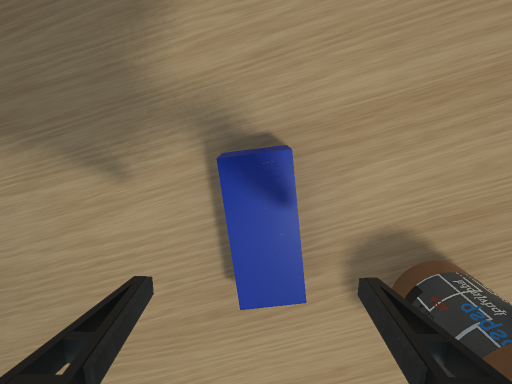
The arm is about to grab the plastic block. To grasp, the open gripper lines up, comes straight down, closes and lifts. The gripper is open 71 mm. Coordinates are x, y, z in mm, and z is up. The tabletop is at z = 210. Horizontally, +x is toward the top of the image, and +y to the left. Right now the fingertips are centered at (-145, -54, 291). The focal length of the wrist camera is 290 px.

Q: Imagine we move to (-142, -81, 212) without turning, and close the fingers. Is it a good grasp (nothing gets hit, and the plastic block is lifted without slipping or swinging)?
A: No.

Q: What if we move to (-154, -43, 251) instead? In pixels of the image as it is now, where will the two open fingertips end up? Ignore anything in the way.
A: (161, 256) and (306, 257)

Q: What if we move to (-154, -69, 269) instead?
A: (208, 275) and (373, 276)
